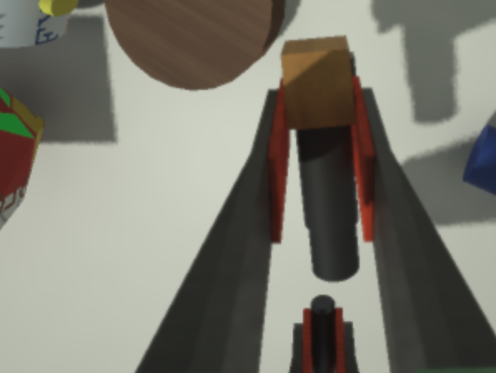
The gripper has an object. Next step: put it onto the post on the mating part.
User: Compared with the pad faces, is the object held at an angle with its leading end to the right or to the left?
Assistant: right
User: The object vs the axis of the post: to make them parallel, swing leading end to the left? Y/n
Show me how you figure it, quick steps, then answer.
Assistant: Leading end at [336, 267]
50 mm back along its center line: [319, 90]
If it were straight, that would be at [334, 96]
The difference has a component of 15.0 px to the left
At about 3.88 px/mm, that's 15.0 / 3.88 = 3.9 mm
Its rear end leans asin(3.9 / 50) = 4° that way, so its leading end points to the right
Final answer: yes
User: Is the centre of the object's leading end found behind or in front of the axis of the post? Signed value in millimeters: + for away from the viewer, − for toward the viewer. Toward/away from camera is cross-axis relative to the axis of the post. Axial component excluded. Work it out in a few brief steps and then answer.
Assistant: Leading end at [336, 267], post at [322, 301]
Gap along the axis ≈ 14.6 mm
Pushed straight on, it lands at [336, 312]
Its miss has a component of 11.1 px toward the viewer
Scale that way ≈ 2.78 px/mm
Offset = 11.1 / 2.78 = 4.0 mm
Final answer: -4.0
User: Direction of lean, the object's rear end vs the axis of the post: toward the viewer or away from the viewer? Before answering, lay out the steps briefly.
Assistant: Leading end at [336, 267]
50 mm back along its center line: [319, 90]
If it were straight, that would be at [334, 96]
The difference has a component of 7.7 px away from the viewer
At about 1.53 px/mm, that's 7.7 / 1.53 = 5.0 mm
Its rear end leans asin(5.0 / 50) = 6° that way, so its leading end points toward the viewer
Final answer: away
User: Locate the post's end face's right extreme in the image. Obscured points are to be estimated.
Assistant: [332, 301]
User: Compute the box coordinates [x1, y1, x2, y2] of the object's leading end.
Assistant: [312, 252, 359, 283]
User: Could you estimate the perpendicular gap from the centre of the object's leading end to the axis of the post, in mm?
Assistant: 5.5
